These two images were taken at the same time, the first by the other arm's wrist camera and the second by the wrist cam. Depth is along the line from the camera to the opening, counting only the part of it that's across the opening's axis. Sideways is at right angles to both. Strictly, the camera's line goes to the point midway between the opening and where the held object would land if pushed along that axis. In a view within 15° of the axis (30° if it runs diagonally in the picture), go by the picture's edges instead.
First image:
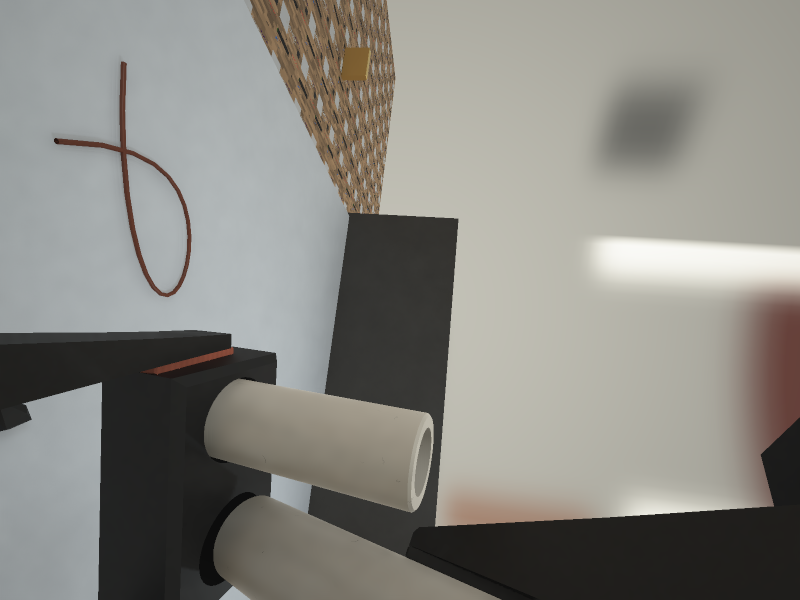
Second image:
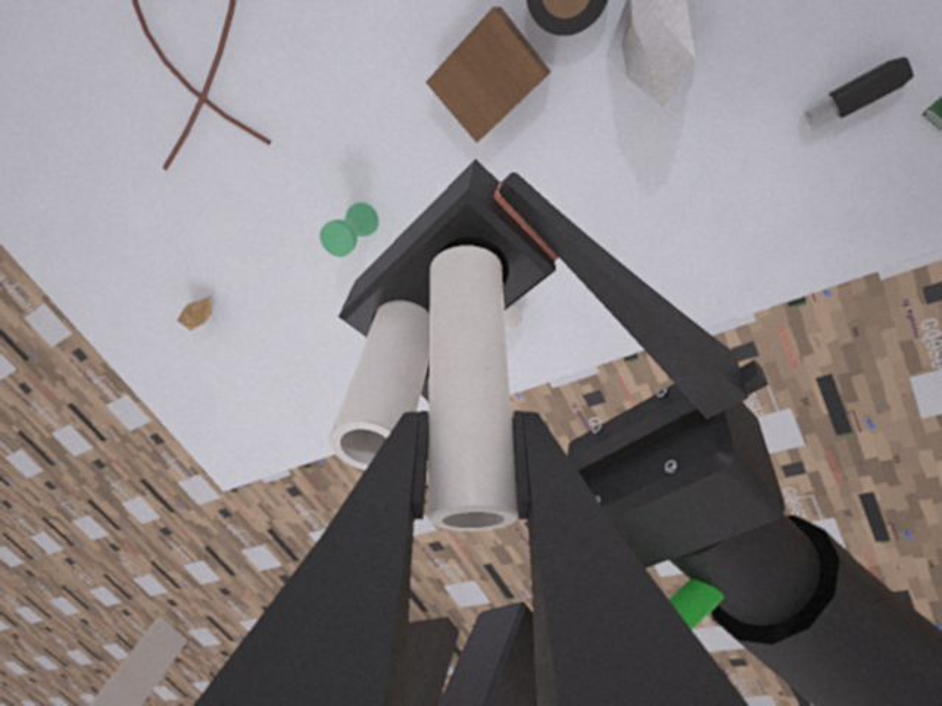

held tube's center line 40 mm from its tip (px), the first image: (350, 595)
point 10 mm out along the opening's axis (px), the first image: (261, 546)
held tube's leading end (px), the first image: (250, 536)
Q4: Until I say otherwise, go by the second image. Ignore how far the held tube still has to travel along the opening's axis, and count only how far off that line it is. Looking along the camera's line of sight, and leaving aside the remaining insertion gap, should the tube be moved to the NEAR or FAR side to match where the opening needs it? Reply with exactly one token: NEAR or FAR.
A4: FAR
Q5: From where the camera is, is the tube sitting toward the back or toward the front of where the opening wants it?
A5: front
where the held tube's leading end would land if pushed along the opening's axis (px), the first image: (239, 532)
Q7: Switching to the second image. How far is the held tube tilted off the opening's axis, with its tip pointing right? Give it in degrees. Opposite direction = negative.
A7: -10
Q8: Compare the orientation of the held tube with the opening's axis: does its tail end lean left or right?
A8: right
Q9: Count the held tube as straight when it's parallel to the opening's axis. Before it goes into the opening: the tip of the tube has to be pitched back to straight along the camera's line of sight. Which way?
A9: Away from the lens
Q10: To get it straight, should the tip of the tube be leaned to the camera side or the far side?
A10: Lean it 18° to the far side.
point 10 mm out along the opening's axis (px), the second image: (468, 287)
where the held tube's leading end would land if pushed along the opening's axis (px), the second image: (467, 263)
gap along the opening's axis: 3.9 mm
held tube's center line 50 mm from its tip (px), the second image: (470, 420)
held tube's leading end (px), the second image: (465, 269)
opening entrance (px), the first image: (233, 536)
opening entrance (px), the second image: (472, 269)
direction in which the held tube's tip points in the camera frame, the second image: [-0.03, -0.86, 0.51]
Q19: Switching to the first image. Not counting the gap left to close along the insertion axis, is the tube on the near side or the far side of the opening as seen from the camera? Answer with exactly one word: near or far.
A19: far
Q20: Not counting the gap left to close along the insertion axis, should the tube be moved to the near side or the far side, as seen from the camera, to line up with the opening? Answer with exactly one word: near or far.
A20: near
